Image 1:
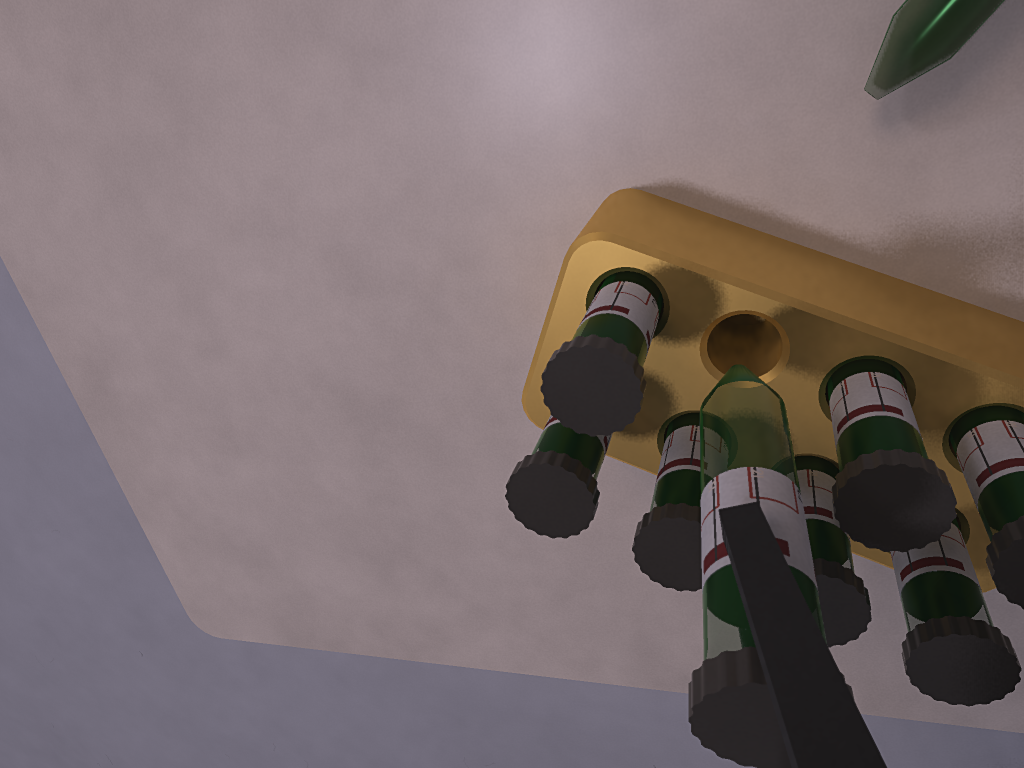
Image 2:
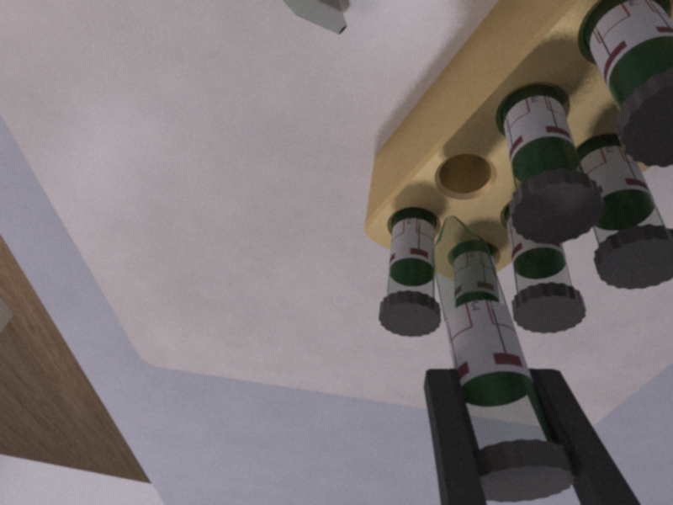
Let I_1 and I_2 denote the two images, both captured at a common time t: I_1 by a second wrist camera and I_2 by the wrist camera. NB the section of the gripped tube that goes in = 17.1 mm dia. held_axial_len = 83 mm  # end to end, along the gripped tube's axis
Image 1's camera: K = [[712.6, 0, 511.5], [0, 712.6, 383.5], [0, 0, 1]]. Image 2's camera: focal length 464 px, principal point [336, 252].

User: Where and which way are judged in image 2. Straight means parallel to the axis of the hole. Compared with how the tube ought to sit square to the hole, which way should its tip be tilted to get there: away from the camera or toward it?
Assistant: Toward it

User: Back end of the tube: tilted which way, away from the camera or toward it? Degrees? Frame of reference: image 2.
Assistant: Toward the camera, 2°

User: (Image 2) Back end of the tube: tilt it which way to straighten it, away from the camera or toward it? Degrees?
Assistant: Away from the camera, 2°

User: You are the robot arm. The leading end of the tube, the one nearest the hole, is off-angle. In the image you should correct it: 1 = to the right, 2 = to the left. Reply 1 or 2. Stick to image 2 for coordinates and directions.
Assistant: 1

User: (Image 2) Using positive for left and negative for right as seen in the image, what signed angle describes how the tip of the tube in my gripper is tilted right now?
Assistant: 9°

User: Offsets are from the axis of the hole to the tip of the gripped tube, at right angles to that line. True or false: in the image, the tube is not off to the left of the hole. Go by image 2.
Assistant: False

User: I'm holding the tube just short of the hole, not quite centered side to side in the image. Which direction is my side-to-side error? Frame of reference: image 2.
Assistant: Leftward.

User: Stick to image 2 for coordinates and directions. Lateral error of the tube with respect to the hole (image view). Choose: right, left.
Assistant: Left
